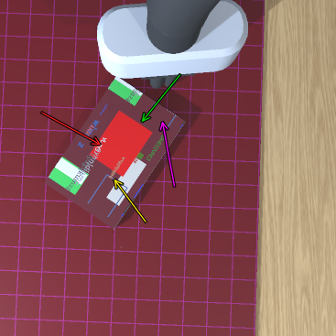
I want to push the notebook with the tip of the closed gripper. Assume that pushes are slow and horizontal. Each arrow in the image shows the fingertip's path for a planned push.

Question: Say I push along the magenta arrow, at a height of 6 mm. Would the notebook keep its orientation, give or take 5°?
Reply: No.
